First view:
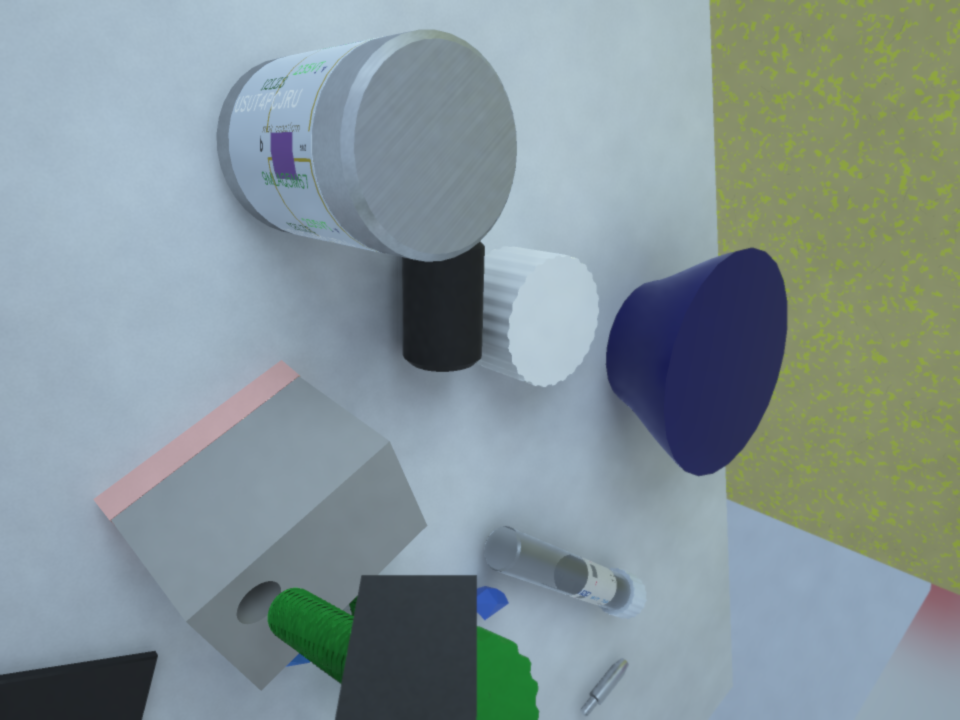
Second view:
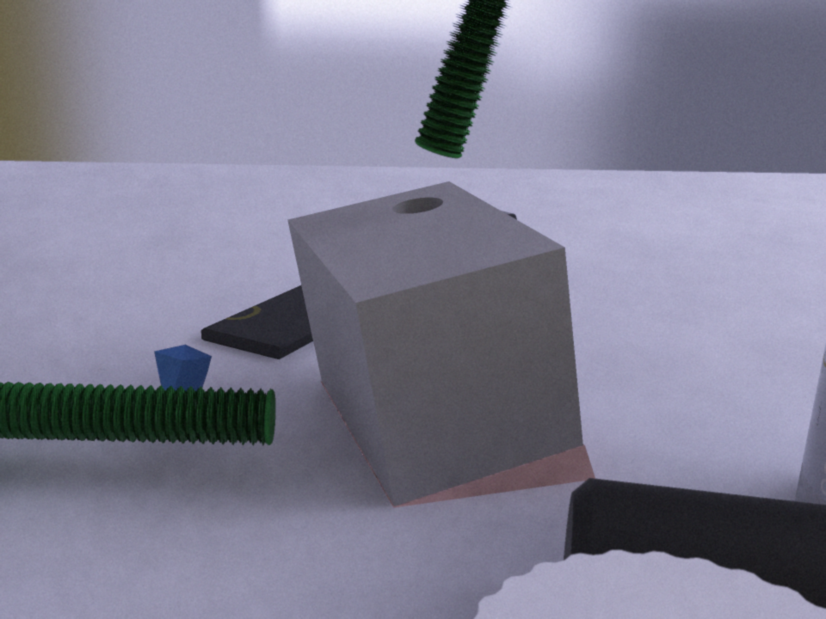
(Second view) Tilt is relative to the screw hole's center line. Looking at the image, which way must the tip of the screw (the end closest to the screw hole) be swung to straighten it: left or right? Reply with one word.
right
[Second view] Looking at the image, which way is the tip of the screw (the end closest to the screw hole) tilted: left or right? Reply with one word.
left
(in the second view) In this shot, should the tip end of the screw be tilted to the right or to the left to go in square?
It should be tilted to the right.
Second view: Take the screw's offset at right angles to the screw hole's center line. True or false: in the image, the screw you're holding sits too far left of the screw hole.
False
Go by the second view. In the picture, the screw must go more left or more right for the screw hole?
More left
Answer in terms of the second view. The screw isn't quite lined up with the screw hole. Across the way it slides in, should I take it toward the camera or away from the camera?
away
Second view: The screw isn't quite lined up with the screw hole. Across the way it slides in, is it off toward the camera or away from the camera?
toward
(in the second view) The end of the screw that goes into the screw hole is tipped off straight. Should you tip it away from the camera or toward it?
away
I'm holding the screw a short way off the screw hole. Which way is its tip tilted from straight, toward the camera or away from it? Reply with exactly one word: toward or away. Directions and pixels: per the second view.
toward
